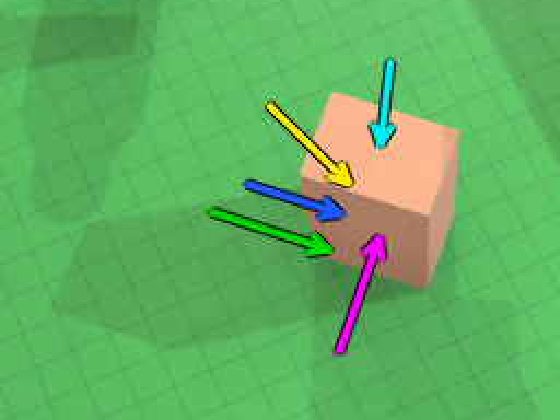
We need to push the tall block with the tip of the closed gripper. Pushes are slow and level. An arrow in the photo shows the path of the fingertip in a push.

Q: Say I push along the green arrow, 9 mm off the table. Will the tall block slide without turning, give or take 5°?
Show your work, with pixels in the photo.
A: The push goes from (212, 212) to (328, 249).
In the photo, it goes mostly right.
The center of mass is at (382, 196). Projected to the push's height, it's at (384, 226).
The push's line passes below the center of mass.
Pushing right, below the center of mass, turns it counterclockwise.
Answer: No.
